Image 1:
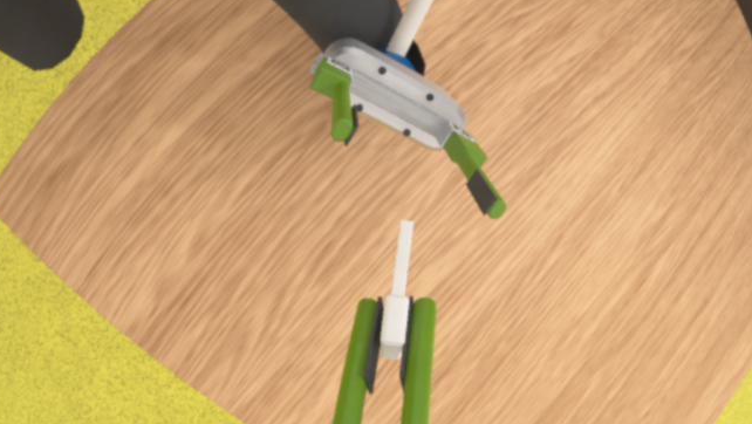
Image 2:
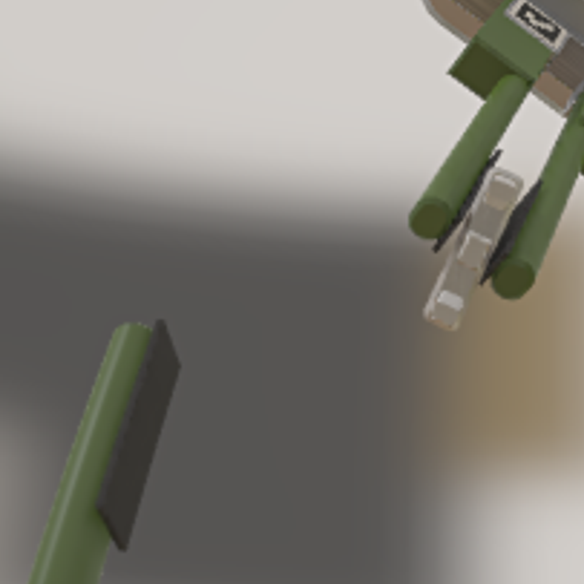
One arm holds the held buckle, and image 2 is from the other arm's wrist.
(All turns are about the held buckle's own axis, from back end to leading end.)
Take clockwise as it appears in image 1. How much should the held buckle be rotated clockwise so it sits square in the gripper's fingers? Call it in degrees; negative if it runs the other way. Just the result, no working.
-12
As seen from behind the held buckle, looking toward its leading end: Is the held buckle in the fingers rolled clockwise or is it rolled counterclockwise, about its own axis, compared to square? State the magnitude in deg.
clockwise, 12°
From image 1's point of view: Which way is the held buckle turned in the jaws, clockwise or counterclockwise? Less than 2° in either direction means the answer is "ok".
clockwise
